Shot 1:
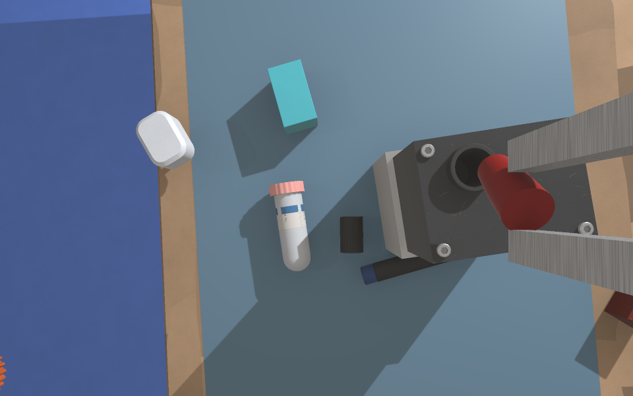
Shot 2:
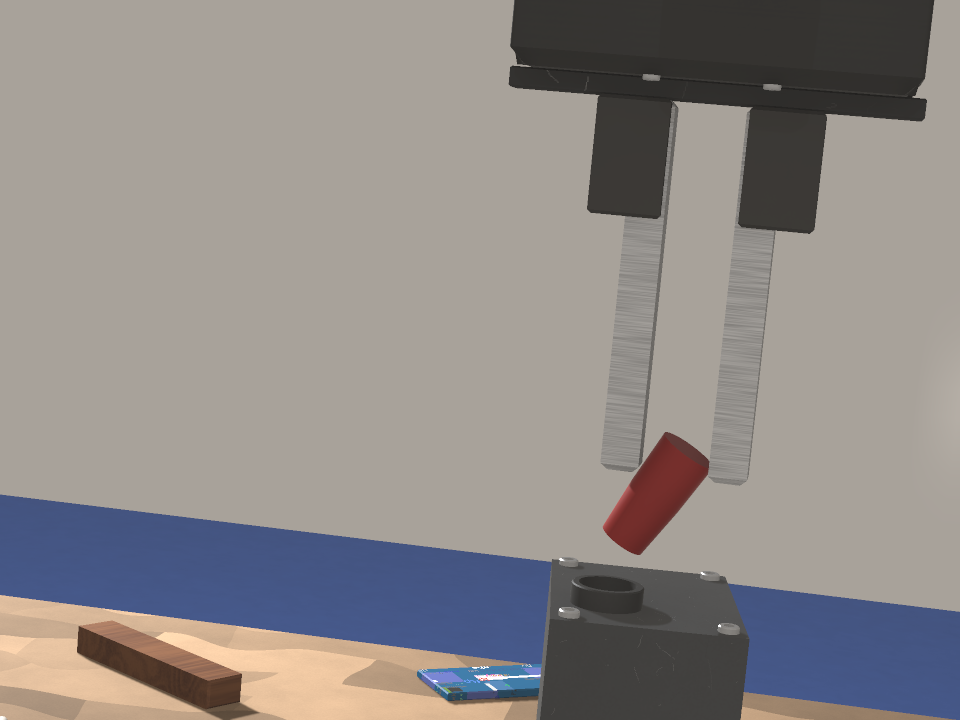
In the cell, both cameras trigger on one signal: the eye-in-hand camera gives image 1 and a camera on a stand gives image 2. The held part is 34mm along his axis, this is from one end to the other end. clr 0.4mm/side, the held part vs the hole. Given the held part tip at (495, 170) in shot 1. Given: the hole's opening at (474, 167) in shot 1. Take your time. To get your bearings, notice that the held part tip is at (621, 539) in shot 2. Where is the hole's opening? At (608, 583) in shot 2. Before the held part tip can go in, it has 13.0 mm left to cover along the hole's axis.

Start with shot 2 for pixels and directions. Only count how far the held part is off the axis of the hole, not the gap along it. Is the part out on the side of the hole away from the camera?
Yes
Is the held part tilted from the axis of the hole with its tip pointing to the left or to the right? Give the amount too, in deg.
Left, 29.6°
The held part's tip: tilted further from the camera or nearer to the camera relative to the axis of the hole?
Further
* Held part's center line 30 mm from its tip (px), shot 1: (522, 205)
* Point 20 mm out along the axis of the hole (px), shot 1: (492, 162)
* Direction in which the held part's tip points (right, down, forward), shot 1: [0.05, -0.47, 0.88]
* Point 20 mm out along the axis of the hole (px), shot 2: (614, 518)
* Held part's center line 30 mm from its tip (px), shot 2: (680, 461)
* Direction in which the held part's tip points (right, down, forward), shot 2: [-0.56, 0.80, 0.22]
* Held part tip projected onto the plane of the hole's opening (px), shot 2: (617, 582)
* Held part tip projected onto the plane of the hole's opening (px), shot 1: (483, 172)
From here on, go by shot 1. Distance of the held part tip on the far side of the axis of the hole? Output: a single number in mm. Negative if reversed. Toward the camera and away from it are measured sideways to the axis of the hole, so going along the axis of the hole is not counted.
3
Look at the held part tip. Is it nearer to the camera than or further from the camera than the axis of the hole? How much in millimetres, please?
Further, 3 mm
